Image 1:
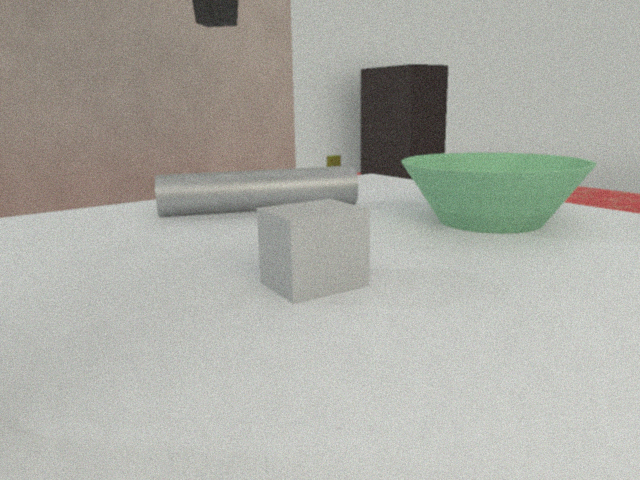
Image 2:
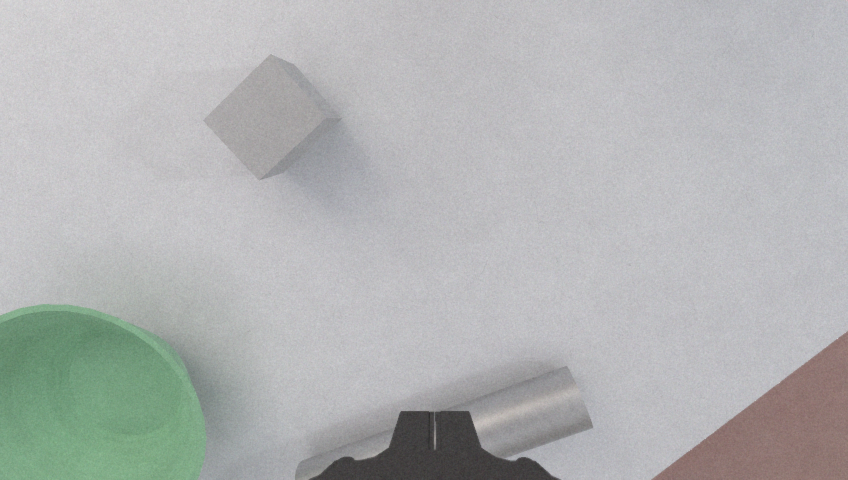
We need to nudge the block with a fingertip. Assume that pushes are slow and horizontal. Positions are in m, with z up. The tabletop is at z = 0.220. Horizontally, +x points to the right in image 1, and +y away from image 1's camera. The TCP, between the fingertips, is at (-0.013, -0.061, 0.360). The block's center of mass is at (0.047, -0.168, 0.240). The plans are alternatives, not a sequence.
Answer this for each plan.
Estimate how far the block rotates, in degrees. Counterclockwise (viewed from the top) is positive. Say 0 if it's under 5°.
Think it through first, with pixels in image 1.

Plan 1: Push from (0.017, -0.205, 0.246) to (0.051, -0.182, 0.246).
Center of mass: (313, 247)
Path: (242, 256) to (320, 241)
Looking along the push, its line passes 0.013 m right of the center of mass.
Pushing on the right turns it counterclockwise.
Answer: 46

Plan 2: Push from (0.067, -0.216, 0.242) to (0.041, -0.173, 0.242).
Center of mass: (313, 247)
Path: (359, 272) to (300, 246)
Looking along the push, its line passes 0.008 m left of the center of mass.
Pushing on the left turns it clockwise.
Answer: -41

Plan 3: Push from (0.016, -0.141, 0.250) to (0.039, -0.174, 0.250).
Center of mass: (313, 247)
Path: (256, 217) to (296, 230)
Looking along the push, its line passes 0.010 m right of the center of mass.
Pushing on the right turns it counterclockwise.
Answer: 46

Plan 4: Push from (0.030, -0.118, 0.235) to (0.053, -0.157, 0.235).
Center of mass: (313, 247)
Path: (285, 234) to (325, 251)
Looking along the push, its line passes 0.011 m left of the center of mass.
Pushing on the left turns it clockwise.
Answer: -41

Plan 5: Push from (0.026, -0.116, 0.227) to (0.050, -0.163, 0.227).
Center of mass: (313, 247)
Path: (280, 244) to (319, 267)
Looking along the push, its line passes 0.005 m left of the center of mass.
Pushing on the left turns it clockwise.
Answer: -40
